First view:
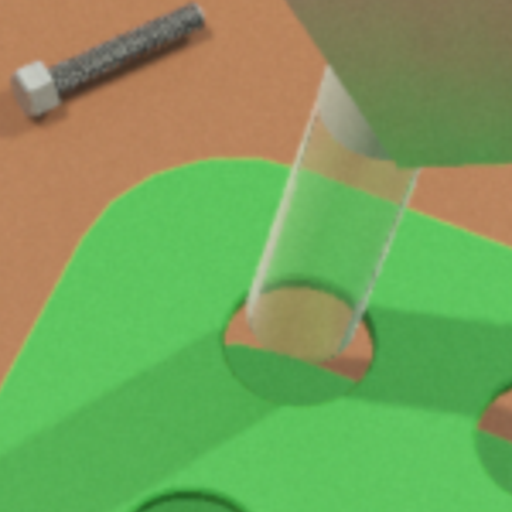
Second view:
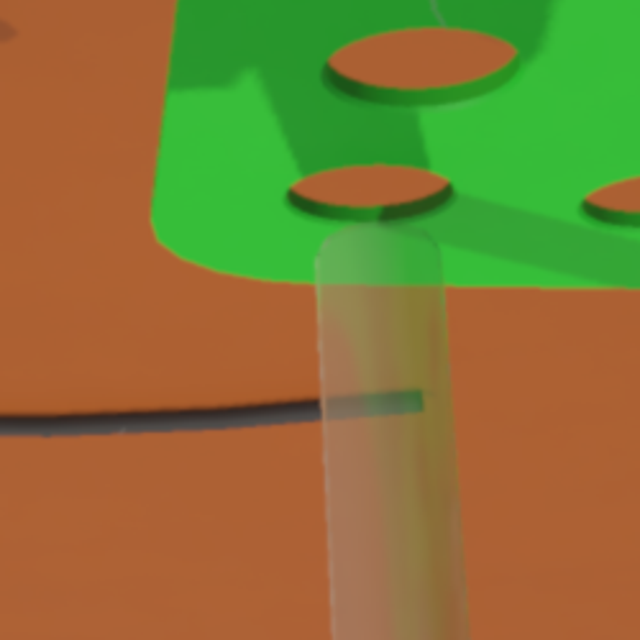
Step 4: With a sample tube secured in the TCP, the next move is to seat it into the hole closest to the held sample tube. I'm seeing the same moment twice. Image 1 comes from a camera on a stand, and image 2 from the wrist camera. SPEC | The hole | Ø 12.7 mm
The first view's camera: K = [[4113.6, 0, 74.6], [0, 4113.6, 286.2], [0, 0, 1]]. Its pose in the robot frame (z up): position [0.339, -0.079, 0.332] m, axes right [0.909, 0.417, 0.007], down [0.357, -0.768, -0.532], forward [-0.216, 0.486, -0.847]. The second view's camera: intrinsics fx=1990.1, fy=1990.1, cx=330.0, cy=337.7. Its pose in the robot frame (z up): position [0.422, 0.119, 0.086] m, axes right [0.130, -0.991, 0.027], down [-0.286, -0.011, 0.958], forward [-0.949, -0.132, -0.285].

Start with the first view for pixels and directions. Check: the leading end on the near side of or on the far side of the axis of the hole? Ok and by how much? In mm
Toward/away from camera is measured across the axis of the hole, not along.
0.4 mm to the near side

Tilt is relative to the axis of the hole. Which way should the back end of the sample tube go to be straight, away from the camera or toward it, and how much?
Away from the camera, 2 degrees.

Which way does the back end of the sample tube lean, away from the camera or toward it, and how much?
Toward the camera, 2 degrees.

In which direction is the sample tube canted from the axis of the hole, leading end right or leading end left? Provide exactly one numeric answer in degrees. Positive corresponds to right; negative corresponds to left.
-7

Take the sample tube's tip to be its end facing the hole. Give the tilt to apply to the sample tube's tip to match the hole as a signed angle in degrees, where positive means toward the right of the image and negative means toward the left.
+7°

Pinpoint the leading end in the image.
x=300, y=319

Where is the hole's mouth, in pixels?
x=298, y=339

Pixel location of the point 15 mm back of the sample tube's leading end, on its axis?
x=332, y=232

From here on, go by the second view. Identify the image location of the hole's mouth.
x=370, y=198

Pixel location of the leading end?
x=377, y=247

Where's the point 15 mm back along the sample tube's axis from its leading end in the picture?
x=388, y=432

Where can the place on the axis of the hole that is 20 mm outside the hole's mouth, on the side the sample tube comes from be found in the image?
x=379, y=454

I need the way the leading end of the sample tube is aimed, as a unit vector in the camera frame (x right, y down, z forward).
[-0.04, -0.91, 0.41]

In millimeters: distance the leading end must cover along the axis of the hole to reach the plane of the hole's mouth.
4.0 mm

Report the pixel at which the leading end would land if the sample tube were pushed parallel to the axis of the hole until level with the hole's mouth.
x=376, y=197

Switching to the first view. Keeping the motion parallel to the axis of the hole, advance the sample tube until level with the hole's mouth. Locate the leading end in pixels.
x=297, y=344
